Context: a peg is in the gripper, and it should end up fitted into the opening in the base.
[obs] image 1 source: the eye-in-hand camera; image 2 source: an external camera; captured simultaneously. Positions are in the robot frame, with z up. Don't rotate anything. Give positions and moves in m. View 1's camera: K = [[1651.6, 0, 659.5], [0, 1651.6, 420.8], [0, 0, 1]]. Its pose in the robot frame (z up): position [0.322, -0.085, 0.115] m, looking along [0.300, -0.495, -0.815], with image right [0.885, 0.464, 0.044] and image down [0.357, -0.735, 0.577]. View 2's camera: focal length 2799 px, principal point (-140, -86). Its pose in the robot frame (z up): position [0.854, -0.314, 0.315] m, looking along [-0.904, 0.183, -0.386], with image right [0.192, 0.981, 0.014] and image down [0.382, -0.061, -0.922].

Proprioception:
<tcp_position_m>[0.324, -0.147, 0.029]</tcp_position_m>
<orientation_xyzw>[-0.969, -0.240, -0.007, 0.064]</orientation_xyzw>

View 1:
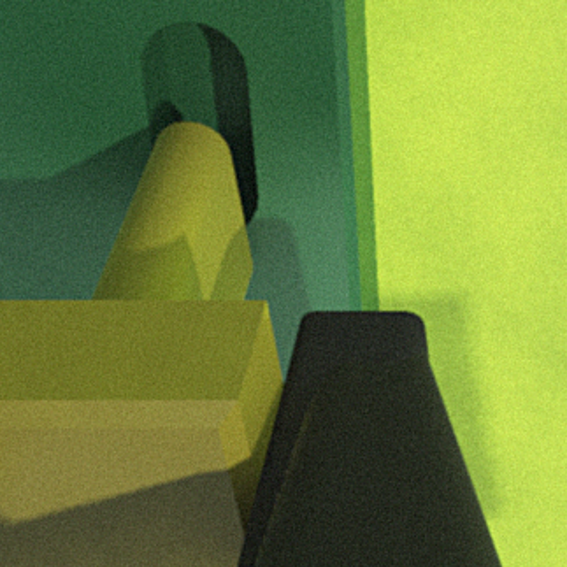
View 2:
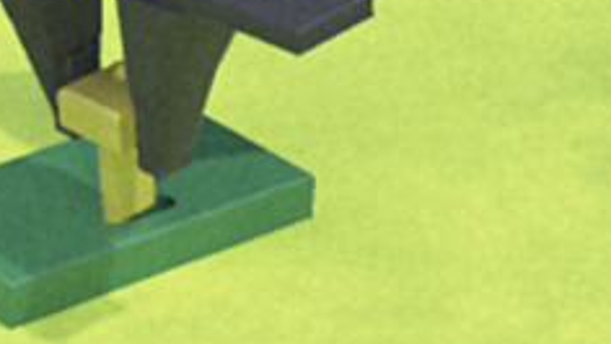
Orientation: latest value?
[-0.969, -0.240, -0.007, 0.064]
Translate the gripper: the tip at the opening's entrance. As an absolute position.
[0.322, -0.142, 0.028]
